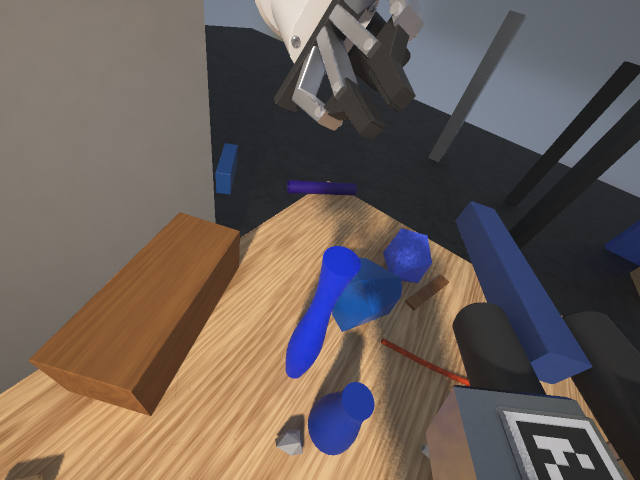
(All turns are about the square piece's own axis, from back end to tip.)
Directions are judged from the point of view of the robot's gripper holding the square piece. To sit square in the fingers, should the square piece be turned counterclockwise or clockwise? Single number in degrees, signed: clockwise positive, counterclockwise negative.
-18
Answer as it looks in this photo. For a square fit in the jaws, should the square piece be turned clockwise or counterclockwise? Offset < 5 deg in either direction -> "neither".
counterclockwise
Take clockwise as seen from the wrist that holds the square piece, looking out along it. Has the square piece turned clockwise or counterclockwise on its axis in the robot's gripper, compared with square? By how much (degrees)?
18 deg clockwise
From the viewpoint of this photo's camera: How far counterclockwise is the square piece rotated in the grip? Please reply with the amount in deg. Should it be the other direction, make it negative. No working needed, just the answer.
-18
